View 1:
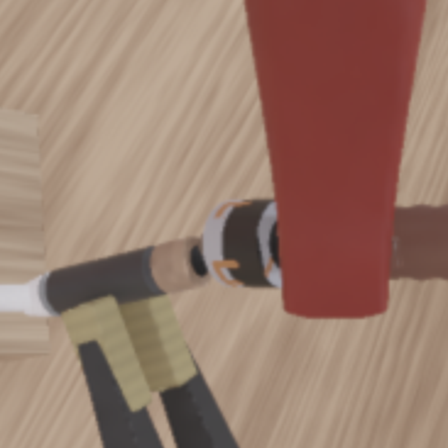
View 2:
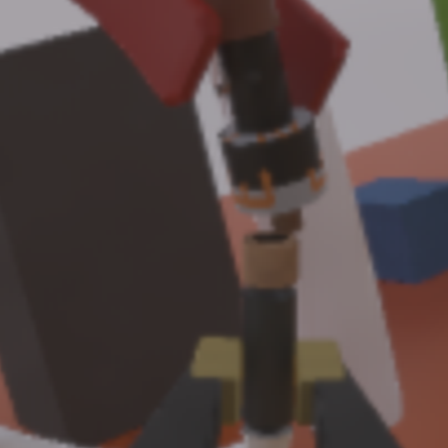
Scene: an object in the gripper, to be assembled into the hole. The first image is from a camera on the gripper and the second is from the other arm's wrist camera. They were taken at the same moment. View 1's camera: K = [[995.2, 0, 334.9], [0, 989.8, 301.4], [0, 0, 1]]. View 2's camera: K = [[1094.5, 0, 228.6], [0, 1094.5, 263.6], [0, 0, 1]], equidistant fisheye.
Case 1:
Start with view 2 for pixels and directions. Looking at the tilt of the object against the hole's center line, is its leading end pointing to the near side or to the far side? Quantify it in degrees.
Far side, 8.8°
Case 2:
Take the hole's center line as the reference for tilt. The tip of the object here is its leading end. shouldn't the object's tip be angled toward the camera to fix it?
yes
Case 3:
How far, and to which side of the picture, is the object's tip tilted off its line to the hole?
12.4° to the right
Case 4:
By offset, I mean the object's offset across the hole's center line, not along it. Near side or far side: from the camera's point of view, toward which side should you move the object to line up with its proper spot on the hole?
Near side
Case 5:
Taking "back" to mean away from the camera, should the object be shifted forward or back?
forward
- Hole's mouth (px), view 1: (199, 261)
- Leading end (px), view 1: (208, 243)
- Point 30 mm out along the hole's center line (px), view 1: (358, 224)
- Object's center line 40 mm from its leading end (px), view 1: (406, 242)
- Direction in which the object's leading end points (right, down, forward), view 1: [-0.81, -0.03, 0.59]
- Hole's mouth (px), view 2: (270, 237)
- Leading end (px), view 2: (288, 229)
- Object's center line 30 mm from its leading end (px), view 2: (247, 44)
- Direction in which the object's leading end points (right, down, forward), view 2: [0.22, 0.89, 0.40]
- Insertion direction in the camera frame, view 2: [0.00, 0.96, 0.28]
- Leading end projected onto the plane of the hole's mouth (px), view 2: (288, 233)
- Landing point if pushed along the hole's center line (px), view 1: (204, 244)
